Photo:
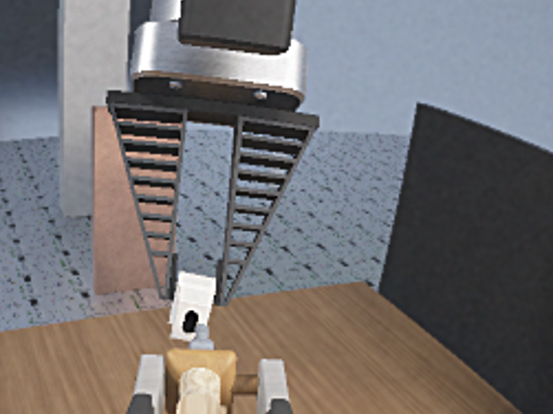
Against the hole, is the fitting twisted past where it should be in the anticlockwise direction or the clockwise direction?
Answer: anticlockwise
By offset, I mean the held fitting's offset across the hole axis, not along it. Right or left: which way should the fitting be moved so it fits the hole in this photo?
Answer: left
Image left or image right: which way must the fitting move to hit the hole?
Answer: Image left
